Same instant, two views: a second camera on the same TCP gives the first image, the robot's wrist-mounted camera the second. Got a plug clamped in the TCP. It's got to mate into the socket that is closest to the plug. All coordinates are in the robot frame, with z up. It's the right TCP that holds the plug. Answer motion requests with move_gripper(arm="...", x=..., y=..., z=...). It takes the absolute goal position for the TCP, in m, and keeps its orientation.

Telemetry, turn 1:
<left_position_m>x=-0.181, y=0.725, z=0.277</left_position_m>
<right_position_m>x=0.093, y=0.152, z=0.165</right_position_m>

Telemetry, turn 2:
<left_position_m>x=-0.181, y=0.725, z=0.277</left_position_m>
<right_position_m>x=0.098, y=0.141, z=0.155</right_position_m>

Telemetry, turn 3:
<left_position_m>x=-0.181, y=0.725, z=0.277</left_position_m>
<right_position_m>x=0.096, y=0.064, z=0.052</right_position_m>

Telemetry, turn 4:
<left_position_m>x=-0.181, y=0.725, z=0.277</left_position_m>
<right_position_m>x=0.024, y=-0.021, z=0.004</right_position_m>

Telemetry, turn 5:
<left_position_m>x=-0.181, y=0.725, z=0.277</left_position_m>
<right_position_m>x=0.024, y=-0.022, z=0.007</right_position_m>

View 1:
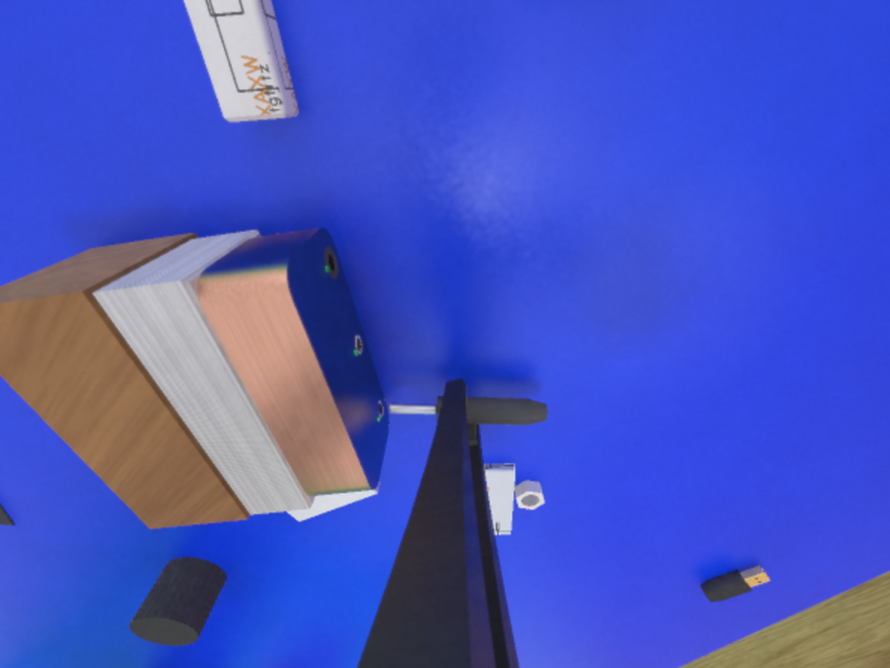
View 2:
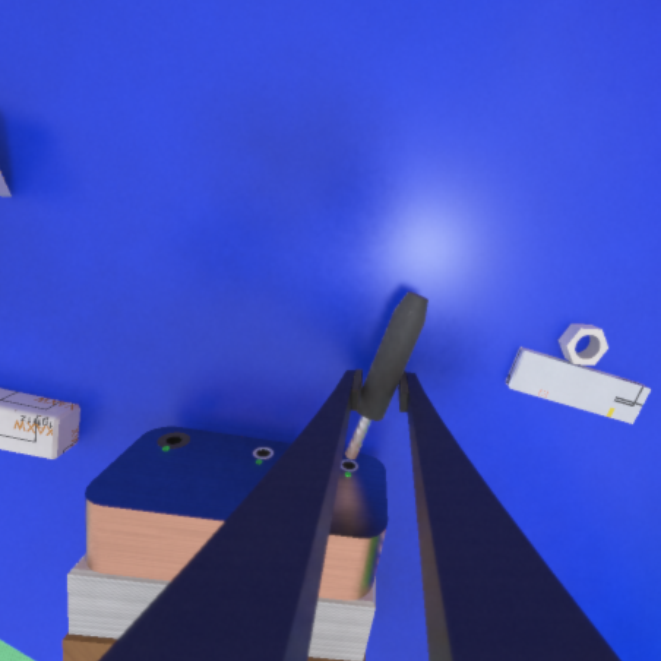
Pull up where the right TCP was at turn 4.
x=0.024, y=-0.021, z=0.004
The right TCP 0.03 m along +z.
move_gripper(arm="right", x=0.024, y=-0.022, z=0.037)
